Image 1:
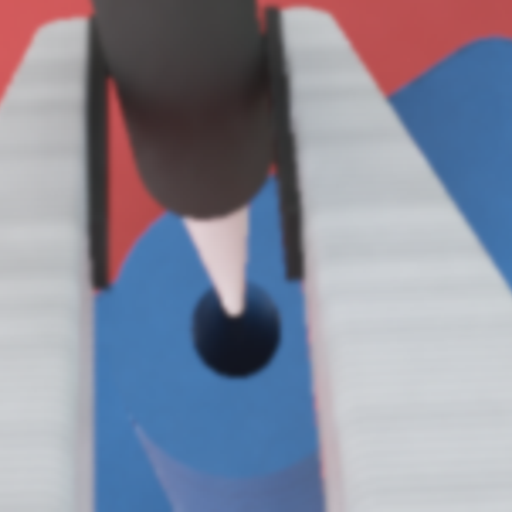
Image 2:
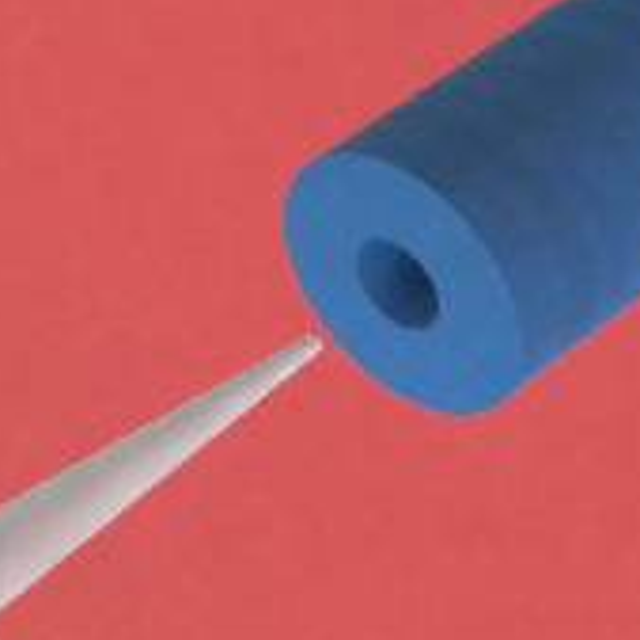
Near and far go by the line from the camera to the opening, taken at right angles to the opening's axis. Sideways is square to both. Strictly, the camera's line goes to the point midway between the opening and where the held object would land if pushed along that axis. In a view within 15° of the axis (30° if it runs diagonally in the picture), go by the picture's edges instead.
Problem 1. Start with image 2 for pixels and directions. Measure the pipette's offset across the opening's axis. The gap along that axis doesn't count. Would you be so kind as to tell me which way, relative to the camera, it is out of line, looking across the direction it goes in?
Toward the camera
